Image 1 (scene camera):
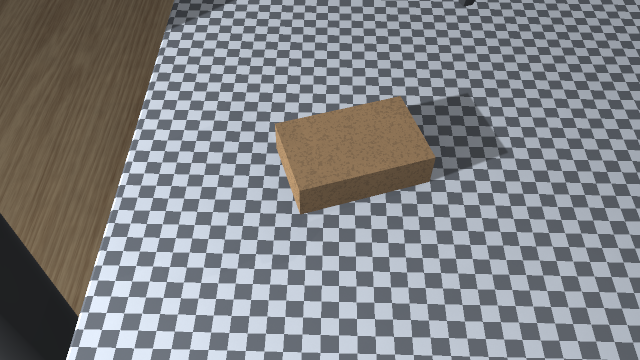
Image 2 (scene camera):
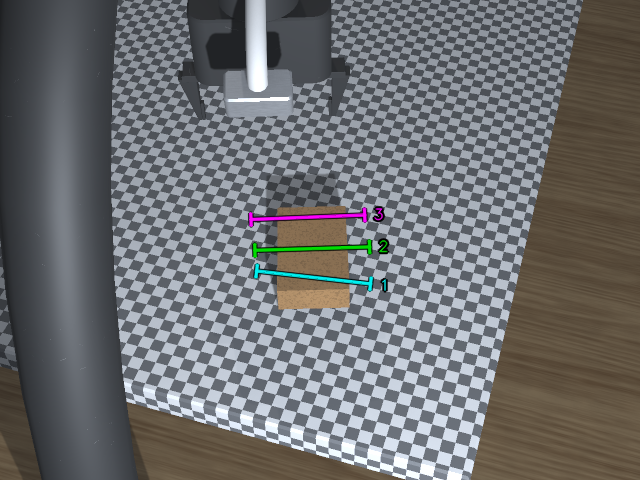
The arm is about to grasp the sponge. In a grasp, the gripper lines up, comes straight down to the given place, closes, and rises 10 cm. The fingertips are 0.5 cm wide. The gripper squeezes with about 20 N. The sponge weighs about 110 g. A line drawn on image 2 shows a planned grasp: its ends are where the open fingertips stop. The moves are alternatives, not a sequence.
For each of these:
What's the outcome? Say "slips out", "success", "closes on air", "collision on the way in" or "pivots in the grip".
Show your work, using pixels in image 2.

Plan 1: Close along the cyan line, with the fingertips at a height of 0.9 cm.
Open fingertips: [256, 271] and [370, 283]
Way in: clear.
The fingers overlap it by 1.7 cm from their tips.
Width at the pads: 6.0 cm
Once gripped, the pads press on it about 10° from head-on.
Weight: about 110 g
Center of mass: [312, 256], 1.9 cm horizontally from the middle of where it's gripped
The pads can hold that.
Answer: success

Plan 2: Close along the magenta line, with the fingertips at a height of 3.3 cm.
Open fingertips: [250, 219] and [364, 215]
Way in: clear.
Between the pads: nothing. They close 0.7 cm short of it.
Answer: closes on air
